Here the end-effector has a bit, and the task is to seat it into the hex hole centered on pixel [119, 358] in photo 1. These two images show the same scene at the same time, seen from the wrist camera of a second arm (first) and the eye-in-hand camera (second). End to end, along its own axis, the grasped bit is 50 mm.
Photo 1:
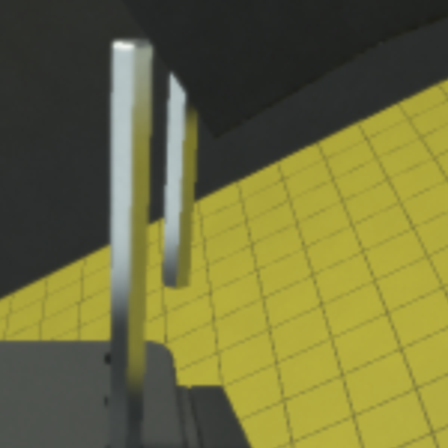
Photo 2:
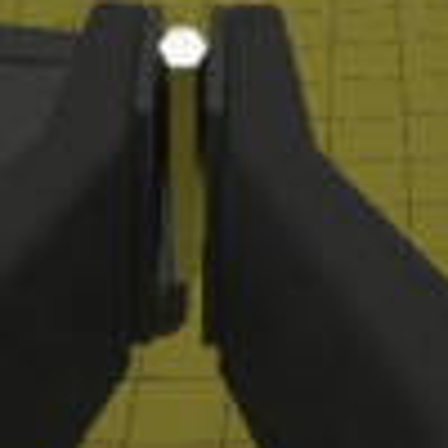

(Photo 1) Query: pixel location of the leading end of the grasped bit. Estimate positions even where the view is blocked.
(175, 284)
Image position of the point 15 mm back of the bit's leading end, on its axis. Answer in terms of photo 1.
(180, 177)
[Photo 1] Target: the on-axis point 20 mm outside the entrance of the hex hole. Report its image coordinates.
(121, 215)
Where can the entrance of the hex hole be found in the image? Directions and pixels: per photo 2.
(134, 232)
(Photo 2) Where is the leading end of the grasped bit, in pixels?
(184, 268)
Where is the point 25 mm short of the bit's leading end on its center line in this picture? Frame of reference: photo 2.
(184, 177)
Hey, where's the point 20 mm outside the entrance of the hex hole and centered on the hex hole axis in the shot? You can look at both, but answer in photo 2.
(126, 160)
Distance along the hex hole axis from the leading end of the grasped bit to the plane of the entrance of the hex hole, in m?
0.008 m
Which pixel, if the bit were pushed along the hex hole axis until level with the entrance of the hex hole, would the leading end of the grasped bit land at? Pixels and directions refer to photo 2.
(185, 293)
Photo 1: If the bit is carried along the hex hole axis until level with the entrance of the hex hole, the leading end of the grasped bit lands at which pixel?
(173, 338)
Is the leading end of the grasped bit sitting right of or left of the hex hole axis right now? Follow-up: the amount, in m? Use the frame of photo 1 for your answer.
0.007 m right
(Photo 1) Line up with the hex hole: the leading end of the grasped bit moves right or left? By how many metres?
0.007 m left
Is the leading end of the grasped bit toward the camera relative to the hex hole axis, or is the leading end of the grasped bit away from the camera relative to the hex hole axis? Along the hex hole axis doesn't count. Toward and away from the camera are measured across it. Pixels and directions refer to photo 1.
Away
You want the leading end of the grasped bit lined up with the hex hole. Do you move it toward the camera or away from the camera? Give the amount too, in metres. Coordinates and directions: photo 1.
0.006 m toward
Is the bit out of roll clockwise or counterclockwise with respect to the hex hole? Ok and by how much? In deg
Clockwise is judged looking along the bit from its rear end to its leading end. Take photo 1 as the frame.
Hard to tell from this view: somewhere between 16° clockwise and 13° counterclockwise. A closer look or another angle would help.
